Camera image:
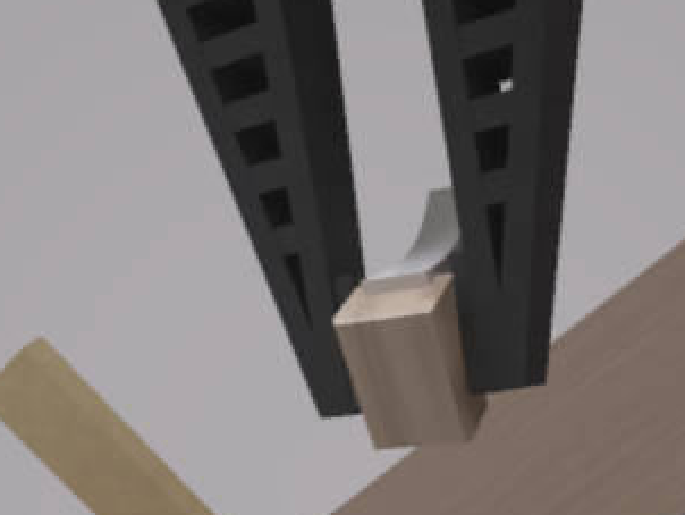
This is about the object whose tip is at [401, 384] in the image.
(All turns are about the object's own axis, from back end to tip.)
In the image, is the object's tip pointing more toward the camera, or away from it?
toward
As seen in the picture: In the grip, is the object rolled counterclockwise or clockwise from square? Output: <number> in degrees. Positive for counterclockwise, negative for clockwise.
-4
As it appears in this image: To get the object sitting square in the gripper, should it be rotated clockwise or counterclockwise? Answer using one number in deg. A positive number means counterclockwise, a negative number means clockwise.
4
